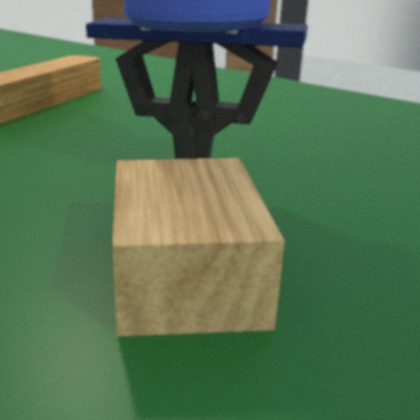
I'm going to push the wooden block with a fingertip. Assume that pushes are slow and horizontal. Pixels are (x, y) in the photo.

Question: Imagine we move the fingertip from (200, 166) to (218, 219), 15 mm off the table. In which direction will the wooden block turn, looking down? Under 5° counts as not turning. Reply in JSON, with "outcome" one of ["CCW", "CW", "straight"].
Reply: {"outcome": "CW"}
